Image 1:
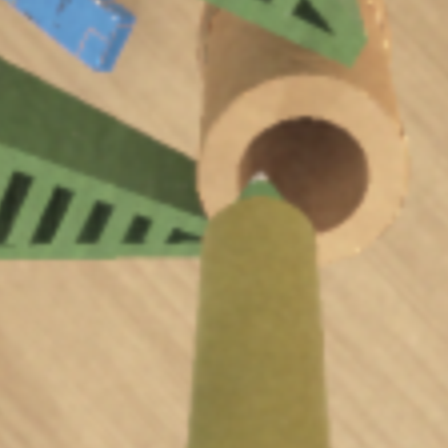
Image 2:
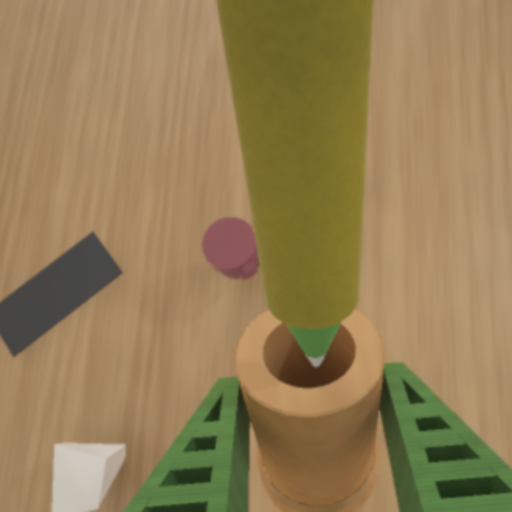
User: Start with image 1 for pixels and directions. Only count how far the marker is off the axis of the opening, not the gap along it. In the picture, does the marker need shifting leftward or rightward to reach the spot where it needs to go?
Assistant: It needs shifting rightward.

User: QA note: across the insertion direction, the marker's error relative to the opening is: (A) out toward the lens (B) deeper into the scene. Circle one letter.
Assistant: A

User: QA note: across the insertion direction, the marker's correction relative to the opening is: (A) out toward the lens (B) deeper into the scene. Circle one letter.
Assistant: B
